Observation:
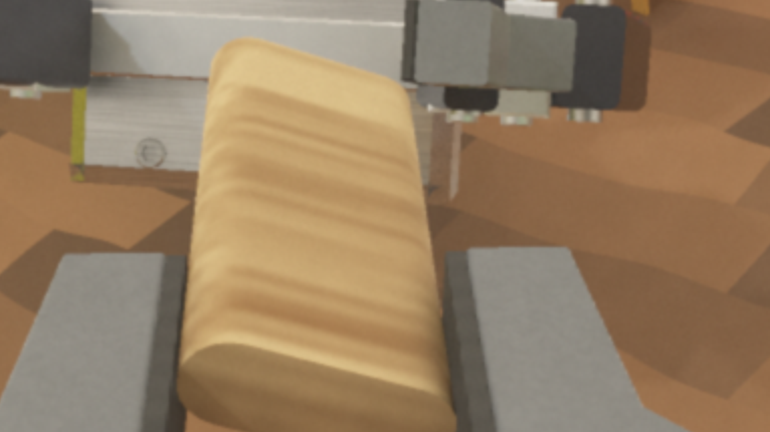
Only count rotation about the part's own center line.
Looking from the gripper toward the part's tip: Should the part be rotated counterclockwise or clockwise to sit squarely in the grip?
Counterclockwise
